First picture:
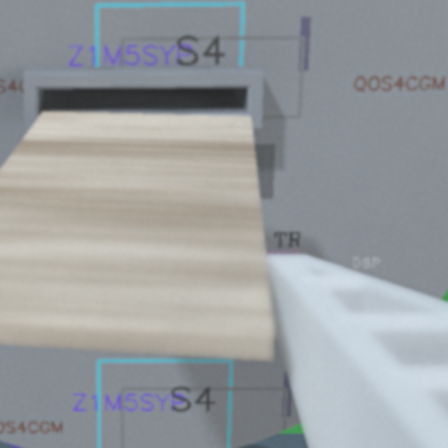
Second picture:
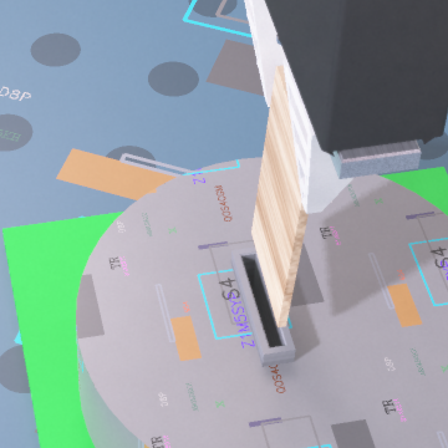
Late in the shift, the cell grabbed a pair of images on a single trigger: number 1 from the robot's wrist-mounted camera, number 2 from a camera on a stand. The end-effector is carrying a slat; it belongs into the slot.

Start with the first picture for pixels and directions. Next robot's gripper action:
Tilt the slat's tail end 7 deg right, pivoting on its tip. Shift the slat 1.1 mm up in the image. Then slide it straight in.
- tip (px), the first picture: (145, 121)
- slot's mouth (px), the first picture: (142, 101)
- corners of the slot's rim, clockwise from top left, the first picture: (37, 89), (248, 87), (247, 114), (38, 115)
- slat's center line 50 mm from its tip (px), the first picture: (113, 225)
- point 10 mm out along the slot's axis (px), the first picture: (146, 115)
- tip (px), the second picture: (268, 278)
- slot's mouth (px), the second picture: (262, 298)
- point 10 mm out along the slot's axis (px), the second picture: (264, 277)
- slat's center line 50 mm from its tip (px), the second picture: (285, 180)
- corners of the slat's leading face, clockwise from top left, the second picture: (251, 232), (259, 231), (285, 326), (277, 327)
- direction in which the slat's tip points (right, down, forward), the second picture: [-0.02, 0.56, 0.83]
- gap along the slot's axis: 9.2 mm
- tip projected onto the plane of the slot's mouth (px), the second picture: (266, 298)
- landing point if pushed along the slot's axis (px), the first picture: (142, 107)
